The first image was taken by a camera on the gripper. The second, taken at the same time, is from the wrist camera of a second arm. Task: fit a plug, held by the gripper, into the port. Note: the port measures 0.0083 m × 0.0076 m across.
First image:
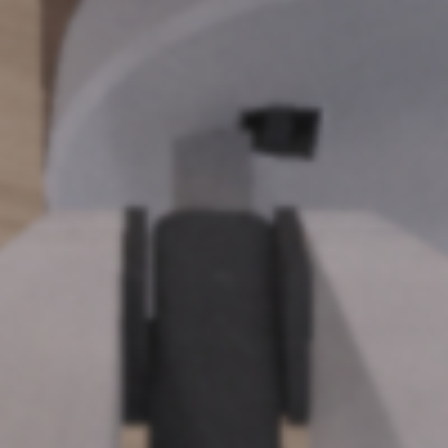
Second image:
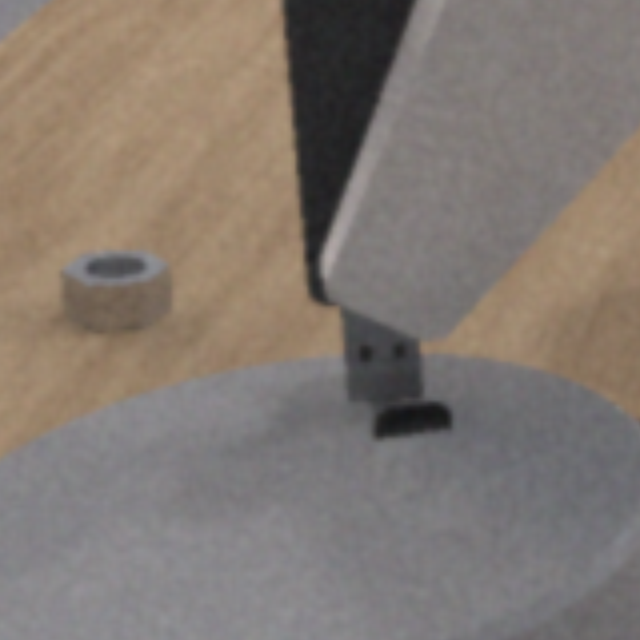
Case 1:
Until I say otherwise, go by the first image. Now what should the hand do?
Swing the plug's tail end 3° to the left and 5° further from the camera, pivoting on its tip. Shift the plug 6.4 mm to the right and 2.3 mm nearer to the camera. Then slide it straight in.
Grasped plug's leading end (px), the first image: [210, 156]
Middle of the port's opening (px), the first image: [279, 131]
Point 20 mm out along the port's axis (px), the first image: [274, 313]
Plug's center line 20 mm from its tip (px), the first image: [211, 329]
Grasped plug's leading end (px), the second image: [384, 386]
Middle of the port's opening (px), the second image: [412, 419]
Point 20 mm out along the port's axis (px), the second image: [384, 243]
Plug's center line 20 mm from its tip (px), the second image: [371, 212]
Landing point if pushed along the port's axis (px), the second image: [386, 399]
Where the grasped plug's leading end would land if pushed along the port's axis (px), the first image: [211, 143]
